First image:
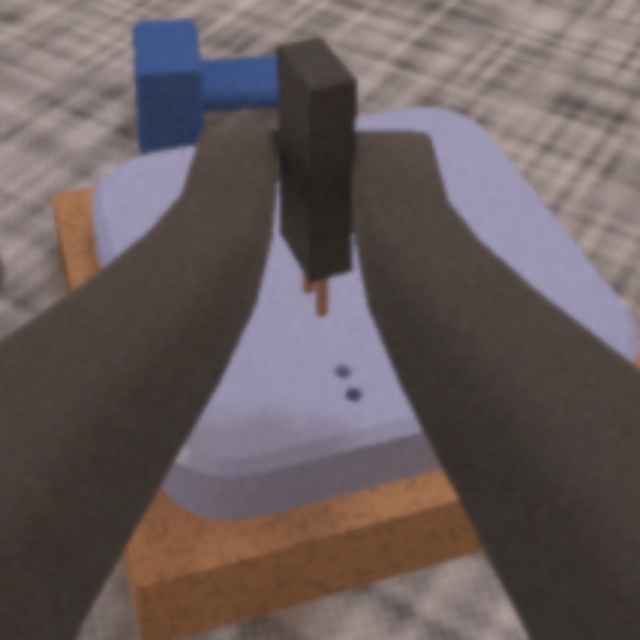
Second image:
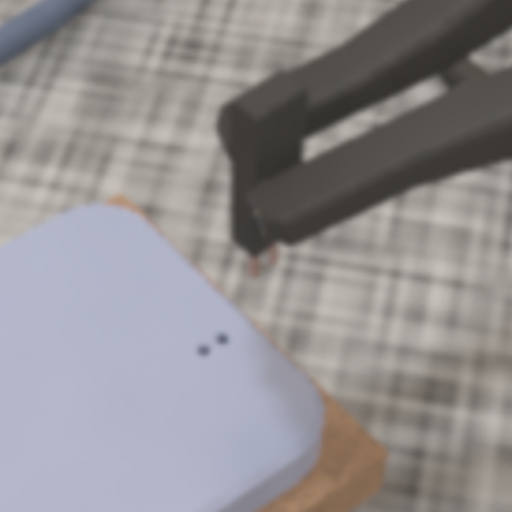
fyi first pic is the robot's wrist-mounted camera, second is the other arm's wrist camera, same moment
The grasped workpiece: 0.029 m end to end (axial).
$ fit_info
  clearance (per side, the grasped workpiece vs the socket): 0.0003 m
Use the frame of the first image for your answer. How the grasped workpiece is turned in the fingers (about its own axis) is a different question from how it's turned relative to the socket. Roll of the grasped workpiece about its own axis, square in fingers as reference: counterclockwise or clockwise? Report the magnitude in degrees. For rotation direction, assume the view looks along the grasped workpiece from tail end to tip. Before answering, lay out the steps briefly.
Across its tip, its midline runs from (309, 302) to (321, 298)
Square in the fingers, that would run from (308, 300) to (321, 300)
So it's rolled about 23° counterclockwise
Answer: Counterclockwise, 23°
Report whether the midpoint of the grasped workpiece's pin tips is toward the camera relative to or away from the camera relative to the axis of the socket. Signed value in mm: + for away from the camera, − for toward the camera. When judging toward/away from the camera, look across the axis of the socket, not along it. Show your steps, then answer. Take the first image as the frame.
The first image: tip at (315, 300), socket at (348, 382)
The second image: tip at (263, 268), socket at (213, 344)
Let g be the gap along the axis, d the offset away from the first image's camera, and s the offset to the right in the first image
s ≈ -3.9 mm
In the first image it looks 7.7 mm out along the axis: 0.68 g + 0.73 d + 0.02 s = 7.7
In the second image it looks 7.1 mm across the axis (right is positive): -0.96 d - 0.28 s = 7.1
Solving: g = 18.2 mm, d = -6.3 mm
Answer: -6.3
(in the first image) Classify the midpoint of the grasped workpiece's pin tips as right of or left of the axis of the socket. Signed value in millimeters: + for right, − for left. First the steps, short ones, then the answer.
Tip at (315, 300), socket at (348, 382)
Gap along the axis ≈ 18.1 mm
Pushed straight in, it lands at (312, 424)
Its miss has a component of 35.0 px left
Scale that way ≈ 9.01 px/mm
Offset = 35.0 / 9.01 = 3.9 mm
Answer: -3.9
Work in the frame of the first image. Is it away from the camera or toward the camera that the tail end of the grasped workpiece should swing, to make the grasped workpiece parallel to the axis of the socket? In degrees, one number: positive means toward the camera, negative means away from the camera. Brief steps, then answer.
If it were straight, the grasped workpiece would be seen about 47° from end-on
It's seen about 47° from end-on
Its tail end leans 47 - 47 = 0°
Answer: 0
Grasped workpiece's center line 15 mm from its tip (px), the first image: (315, 182)
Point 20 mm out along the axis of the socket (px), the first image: (354, 246)
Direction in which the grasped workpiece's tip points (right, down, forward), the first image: [0.00, 0.87, 0.49]
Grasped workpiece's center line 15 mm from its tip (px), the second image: (266, 184)
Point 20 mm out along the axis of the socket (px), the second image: (210, 248)
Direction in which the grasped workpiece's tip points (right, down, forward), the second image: [-0.02, 0.48, 0.88]
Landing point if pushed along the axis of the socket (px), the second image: (260, 353)
